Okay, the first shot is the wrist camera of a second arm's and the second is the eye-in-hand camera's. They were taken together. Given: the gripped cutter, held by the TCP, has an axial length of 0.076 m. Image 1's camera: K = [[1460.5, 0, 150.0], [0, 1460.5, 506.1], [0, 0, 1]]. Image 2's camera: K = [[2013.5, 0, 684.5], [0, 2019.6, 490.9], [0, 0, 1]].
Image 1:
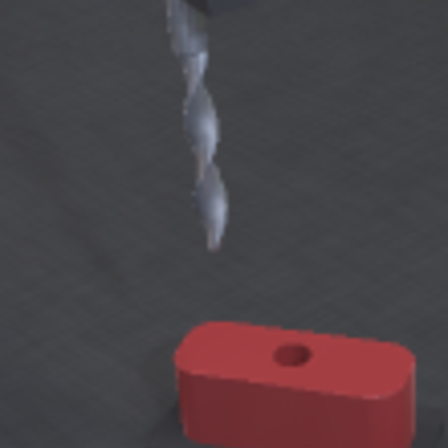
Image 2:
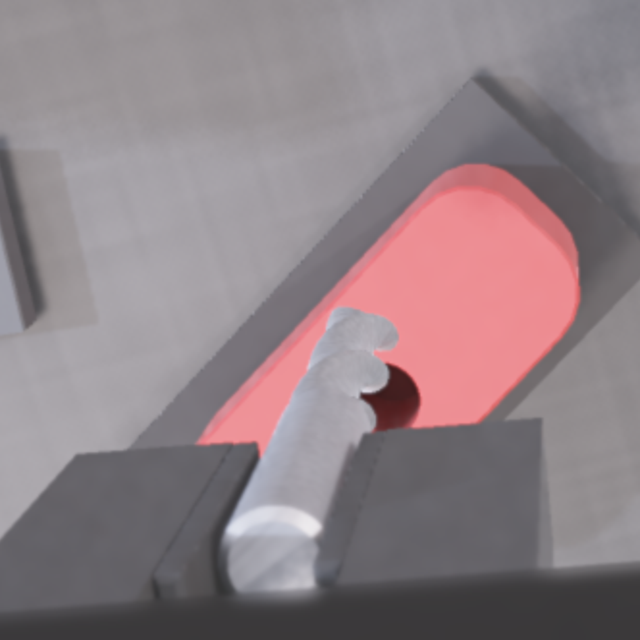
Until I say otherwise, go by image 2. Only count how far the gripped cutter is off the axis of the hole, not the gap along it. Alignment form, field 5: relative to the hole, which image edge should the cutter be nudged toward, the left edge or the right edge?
Left edge

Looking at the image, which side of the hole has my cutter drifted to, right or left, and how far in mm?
Right, 1.8 mm

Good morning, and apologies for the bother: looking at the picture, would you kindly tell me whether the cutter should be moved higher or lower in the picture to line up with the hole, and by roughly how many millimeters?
Lower, by 15.0 mm

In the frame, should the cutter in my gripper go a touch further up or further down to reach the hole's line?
down
